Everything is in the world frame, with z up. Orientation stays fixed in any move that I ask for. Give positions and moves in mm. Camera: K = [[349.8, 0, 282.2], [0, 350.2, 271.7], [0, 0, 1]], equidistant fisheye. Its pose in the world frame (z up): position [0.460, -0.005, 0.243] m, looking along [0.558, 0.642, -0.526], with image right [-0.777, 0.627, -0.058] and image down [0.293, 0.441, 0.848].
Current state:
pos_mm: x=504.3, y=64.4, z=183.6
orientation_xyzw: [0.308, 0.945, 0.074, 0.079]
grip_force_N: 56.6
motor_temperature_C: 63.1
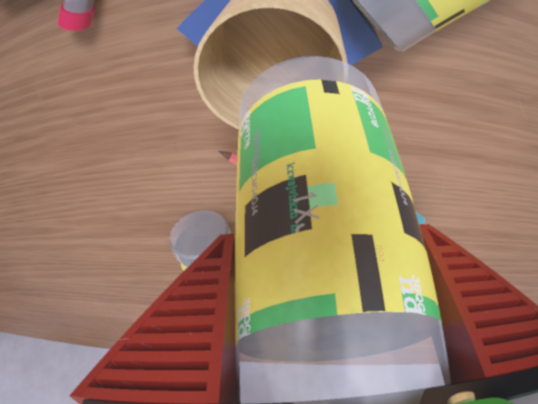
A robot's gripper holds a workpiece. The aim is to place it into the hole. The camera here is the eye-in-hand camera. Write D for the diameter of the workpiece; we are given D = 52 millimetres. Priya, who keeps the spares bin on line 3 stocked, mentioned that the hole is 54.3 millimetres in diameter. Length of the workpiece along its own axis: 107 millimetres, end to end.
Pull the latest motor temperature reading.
63.1 C
